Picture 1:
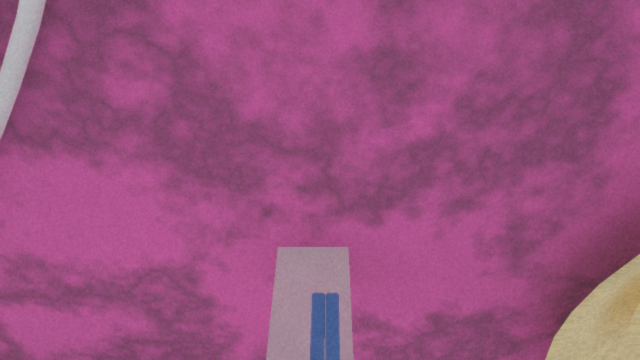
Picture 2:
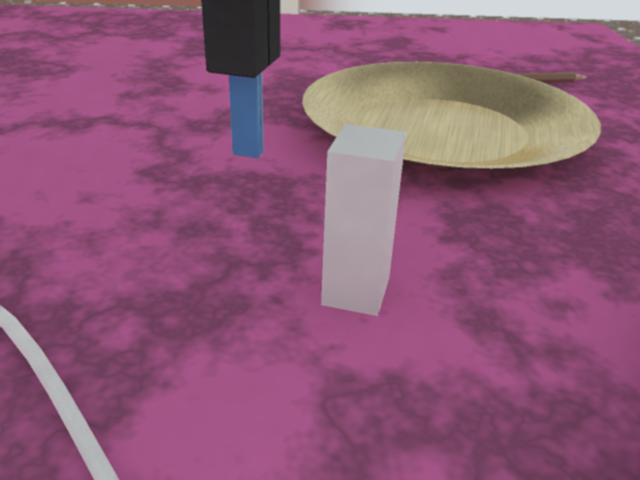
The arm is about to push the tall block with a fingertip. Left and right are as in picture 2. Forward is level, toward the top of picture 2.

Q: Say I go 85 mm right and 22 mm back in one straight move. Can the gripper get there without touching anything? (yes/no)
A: no
